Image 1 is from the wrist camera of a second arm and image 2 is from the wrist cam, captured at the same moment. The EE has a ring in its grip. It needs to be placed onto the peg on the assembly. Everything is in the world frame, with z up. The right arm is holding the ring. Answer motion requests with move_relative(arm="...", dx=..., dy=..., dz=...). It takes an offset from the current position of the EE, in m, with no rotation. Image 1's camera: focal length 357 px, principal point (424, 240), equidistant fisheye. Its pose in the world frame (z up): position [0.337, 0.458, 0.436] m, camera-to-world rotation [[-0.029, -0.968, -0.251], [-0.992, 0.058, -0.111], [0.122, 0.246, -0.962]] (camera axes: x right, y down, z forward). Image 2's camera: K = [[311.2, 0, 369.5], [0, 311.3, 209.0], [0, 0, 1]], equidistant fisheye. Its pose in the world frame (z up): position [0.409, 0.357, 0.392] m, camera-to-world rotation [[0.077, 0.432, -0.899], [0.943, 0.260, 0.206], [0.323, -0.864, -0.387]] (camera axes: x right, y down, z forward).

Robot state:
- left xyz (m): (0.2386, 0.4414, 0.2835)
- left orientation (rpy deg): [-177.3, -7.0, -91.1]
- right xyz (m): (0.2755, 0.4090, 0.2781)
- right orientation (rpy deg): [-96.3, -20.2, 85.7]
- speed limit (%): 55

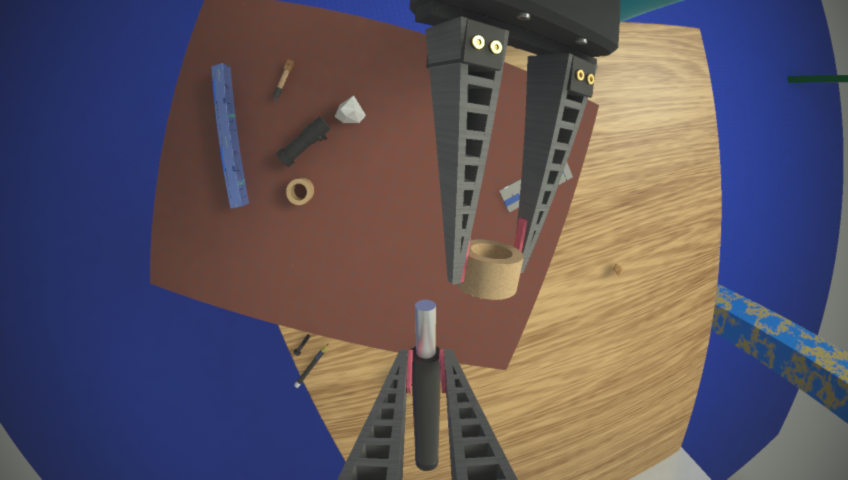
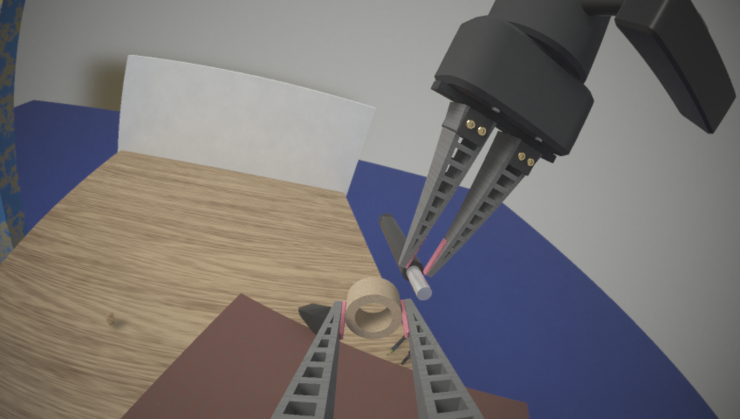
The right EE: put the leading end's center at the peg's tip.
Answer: move_relative(arm="right", dx=-0.0045, dy=0.0315, dz=0.0081)
